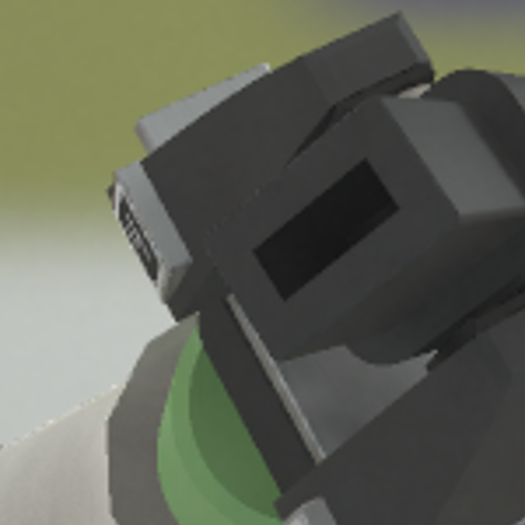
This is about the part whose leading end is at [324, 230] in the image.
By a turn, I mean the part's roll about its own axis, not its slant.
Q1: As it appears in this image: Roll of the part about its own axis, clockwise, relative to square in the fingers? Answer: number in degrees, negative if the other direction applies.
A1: -3
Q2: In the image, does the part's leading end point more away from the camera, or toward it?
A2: toward
